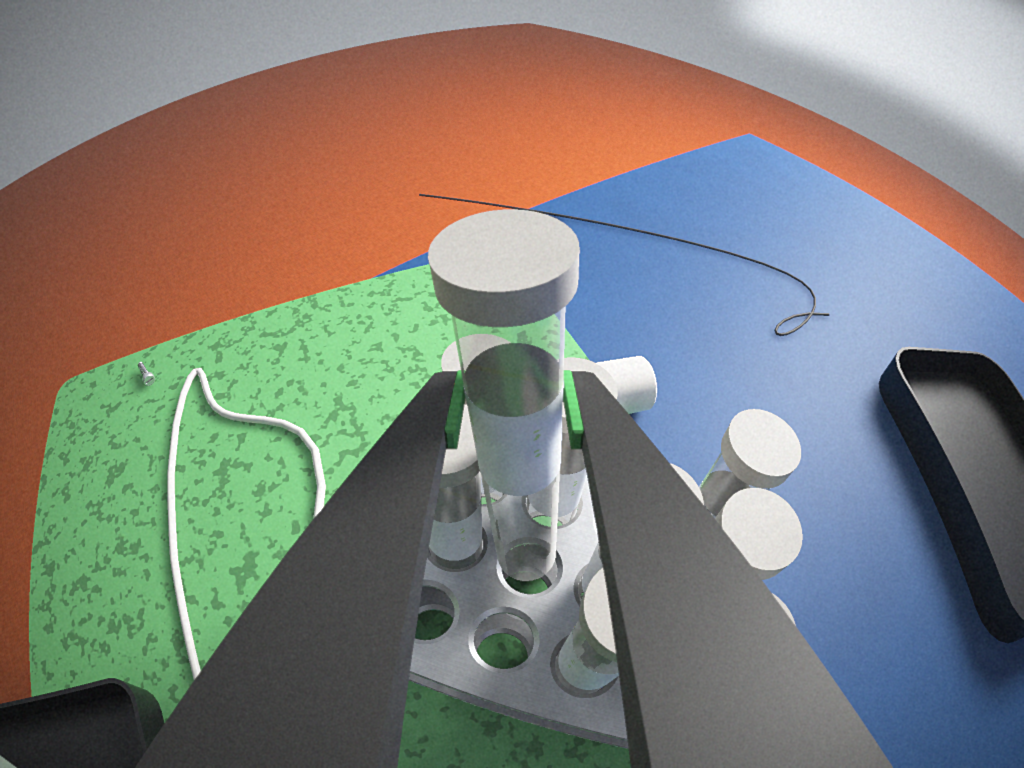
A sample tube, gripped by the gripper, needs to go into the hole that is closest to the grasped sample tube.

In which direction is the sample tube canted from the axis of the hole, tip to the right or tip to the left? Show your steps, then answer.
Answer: Tip at (526, 555)
50 mm back along its center line: (521, 483)
If it were straight, that would be at (538, 482)
The difference has a component of 17.0 px to the left
At about 3.69 px/mm, that's 17.0 / 3.69 = 4.6 mm
Its upper end leans asin(4.6 / 50) = 5° that way, so its tip points to the right
Answer: right
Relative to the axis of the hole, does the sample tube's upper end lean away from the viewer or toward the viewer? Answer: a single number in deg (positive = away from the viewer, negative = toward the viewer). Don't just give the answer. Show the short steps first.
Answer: Tip at (526, 555)
50 mm back along its center line: (521, 483)
If it were straight, that would be at (538, 482)
The difference has a component of 3.5 px toward the viewer
At about 3.14 px/mm, that's 3.5 / 3.14 = 1.1 mm
Its upper end leans asin(1.1 / 50) = 1° that way, so its tip points away from the viewer
Answer: -1
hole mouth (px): (529, 566)
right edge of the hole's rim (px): (557, 571)
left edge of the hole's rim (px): (502, 561)
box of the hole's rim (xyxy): [501, 541, 558, 593]
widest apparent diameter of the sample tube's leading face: 52 px
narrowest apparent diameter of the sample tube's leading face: 47 px
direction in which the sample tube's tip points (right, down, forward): [0.05, 0.64, 0.76]
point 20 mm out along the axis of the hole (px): (534, 545)
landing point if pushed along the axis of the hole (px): (524, 566)
